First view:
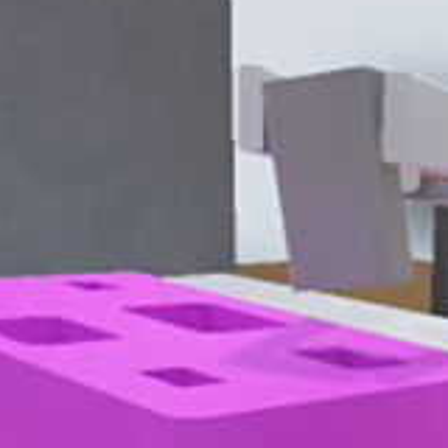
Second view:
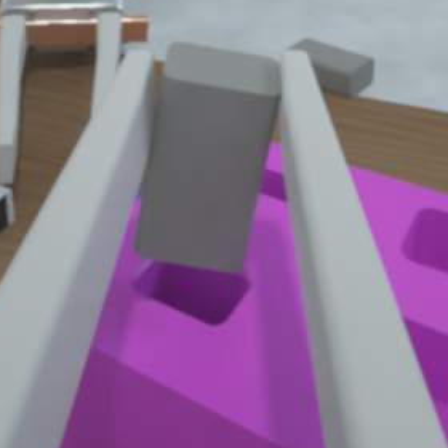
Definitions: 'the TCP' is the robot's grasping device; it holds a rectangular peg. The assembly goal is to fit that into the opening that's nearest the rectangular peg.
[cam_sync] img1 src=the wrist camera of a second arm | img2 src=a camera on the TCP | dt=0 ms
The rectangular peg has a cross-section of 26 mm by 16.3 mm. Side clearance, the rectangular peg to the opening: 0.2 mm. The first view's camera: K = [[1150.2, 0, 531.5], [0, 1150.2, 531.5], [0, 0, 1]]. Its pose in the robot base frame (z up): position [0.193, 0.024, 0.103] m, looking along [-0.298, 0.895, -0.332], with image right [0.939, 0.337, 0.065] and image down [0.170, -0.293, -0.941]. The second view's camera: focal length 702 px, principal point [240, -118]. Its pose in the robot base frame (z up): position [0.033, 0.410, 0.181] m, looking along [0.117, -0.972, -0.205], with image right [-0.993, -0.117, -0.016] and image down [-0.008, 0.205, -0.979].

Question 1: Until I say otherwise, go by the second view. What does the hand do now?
Swing the rectangular peg's upper end 11 degrees left and 4 degrees away from the camera, pivoting on its tip. Roll it 28 degrees clockwise, as seen from its upper end. Shift the rectangular peg 0.0046 m away from the camera. Then push it straight in.
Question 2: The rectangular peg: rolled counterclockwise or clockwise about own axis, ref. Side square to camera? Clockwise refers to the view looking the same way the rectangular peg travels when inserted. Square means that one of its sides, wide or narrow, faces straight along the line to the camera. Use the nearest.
counterclockwise
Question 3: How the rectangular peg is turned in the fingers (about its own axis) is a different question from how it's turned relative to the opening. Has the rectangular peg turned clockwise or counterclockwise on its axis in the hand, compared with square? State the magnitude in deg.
0 degrees
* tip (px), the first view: [354, 286]
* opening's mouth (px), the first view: [348, 356]
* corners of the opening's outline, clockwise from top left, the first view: [285, 350], [341, 343], [413, 363], [357, 370]
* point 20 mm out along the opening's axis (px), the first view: [349, 269]
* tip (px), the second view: [190, 238]
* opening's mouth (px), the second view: [191, 281]
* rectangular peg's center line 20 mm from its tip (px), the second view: [204, 167]
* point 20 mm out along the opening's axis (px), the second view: [188, 209]
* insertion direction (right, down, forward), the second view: [0.02, 0.98, 0.20]
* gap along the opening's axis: 0.0157 m
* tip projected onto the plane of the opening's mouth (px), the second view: [192, 295]
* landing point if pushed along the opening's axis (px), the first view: [353, 353]
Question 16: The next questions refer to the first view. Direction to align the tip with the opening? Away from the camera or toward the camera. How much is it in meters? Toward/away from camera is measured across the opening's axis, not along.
toward, 0.0045 m
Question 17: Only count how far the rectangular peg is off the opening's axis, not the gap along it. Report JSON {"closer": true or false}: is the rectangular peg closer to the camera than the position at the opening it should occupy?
{"closer": false}
